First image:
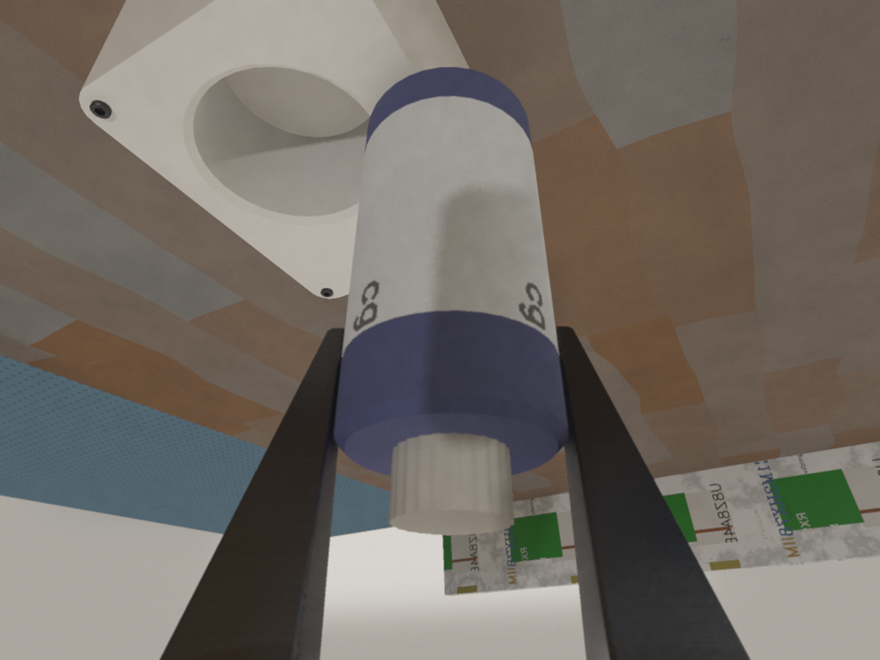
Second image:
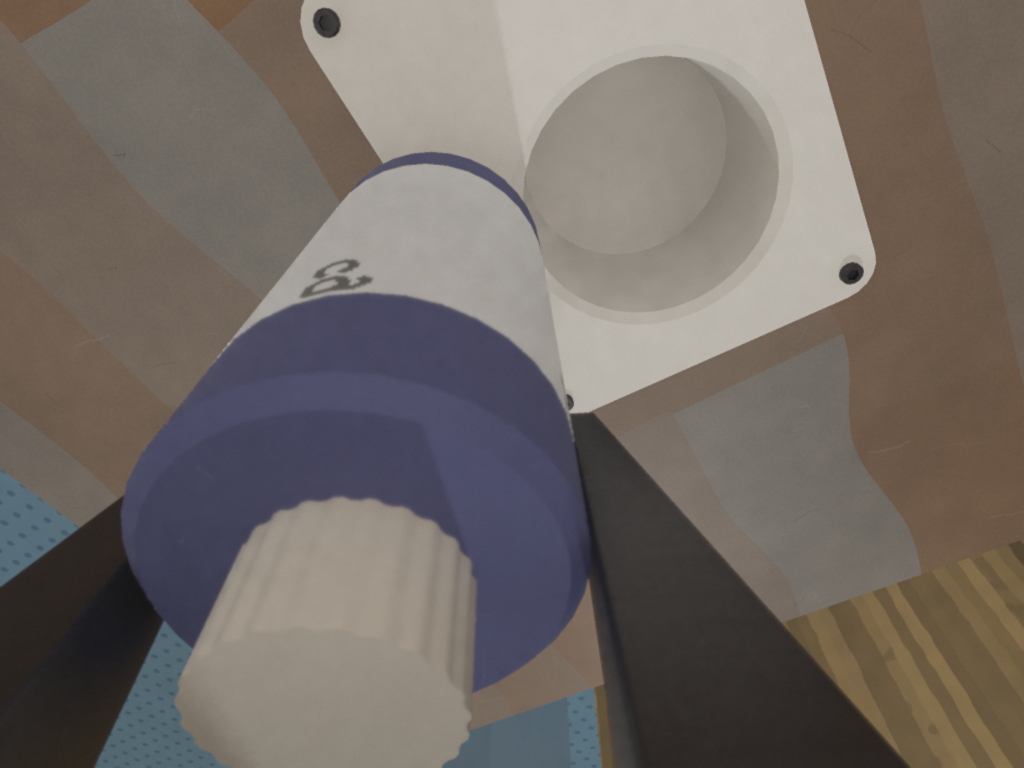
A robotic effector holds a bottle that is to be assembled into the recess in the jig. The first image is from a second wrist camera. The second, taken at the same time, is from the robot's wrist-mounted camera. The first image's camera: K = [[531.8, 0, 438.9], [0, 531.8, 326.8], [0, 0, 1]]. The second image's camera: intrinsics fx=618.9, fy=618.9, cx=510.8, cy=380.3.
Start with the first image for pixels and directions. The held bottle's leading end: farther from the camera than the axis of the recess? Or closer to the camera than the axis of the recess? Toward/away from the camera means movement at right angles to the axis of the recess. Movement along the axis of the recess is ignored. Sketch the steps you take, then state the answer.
The first image: leading end at [448, 137], recess at [291, 157]
The second image: leading end at [438, 256], recess at [650, 200]
Let g be the gap along the axis, d the offset away from the first image's camera, and s the offset to the right in the first image
s ≈ 41.2 mm
In the first image it looks -14.2 mm out along the axis: 0.68 g + 0.72 d - 0.14 s = -14.2
In the second image it looks -14.7 mm out along the axis: 0.32 g - 0.7 d - 0.64 s = -14.7
Solving: g = 3.5 mm, d = -15.1 mm
=> closer

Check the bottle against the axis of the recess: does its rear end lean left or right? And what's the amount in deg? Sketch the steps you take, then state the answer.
Leading end at [448, 137]
50 mm back along its center line: [449, 295]
If it were straight, that would be at [459, 295]
The difference has a component of 9.4 px left
At about 4.67 px/mm, that's 9.4 / 4.67 = 2.0 mm
Its rear end leans asin(2.0 / 50) = 2° that way, so its leading end points right
=> left, 2°

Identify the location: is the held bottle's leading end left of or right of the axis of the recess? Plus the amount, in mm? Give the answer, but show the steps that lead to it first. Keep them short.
Leading end at [448, 137], recess at [291, 157]
Gap along the axis ≈ 3.7 mm
Pushed straight in, it lands at [447, 127]
Its miss has a component of 154.7 px right
Scale that way ≈ 3.76 px/mm
Offset = 154.7 / 3.76 = 41.1 mm
=> right, 41.1 mm
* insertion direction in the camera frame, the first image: [-0.04, -0.85, 0.52]
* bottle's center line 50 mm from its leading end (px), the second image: [407, 384]
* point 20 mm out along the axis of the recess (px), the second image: [670, 232]
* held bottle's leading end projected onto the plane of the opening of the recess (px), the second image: [440, 250]
